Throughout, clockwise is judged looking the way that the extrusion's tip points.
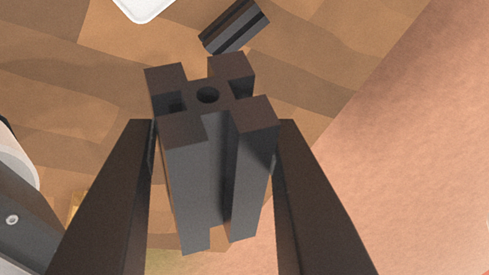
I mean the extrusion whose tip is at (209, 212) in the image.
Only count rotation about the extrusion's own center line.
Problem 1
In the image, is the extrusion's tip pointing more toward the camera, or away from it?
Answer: away

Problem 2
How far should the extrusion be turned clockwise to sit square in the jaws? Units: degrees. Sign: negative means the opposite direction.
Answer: +16

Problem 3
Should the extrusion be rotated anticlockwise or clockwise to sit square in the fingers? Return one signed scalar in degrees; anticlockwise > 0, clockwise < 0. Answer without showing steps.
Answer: -16
